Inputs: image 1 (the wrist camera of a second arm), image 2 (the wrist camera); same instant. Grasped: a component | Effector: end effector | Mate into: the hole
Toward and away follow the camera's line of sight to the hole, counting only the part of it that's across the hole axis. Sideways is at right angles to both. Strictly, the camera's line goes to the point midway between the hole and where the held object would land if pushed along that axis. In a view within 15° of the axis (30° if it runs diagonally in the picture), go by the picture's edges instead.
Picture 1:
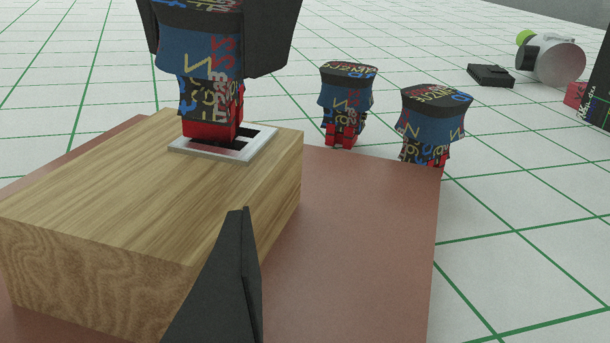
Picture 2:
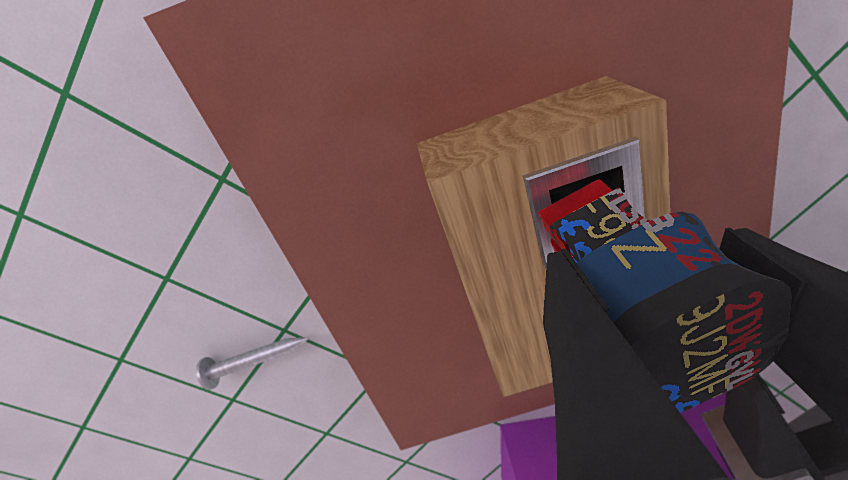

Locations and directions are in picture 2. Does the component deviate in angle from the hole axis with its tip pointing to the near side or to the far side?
near side
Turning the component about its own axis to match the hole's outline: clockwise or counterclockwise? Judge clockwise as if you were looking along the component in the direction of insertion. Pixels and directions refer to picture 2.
clockwise
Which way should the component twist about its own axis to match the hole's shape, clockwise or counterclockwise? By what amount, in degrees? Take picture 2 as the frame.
clockwise, 10°
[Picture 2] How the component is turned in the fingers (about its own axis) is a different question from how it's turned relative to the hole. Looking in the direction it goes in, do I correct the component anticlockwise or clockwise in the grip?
clockwise
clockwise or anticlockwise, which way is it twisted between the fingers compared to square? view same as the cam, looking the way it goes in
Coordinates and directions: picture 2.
anticlockwise
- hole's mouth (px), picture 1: [226, 135]
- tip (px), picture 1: [214, 128]
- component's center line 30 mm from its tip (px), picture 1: [211, 21]
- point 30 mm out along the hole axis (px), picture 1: [223, 24]
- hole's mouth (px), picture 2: [590, 209]
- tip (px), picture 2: [575, 217]
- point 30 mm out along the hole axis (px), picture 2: [675, 299]
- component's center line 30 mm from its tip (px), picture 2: [672, 324]
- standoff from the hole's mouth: 1 mm
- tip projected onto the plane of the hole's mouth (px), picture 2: [572, 214]
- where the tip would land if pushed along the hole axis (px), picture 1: [214, 133]
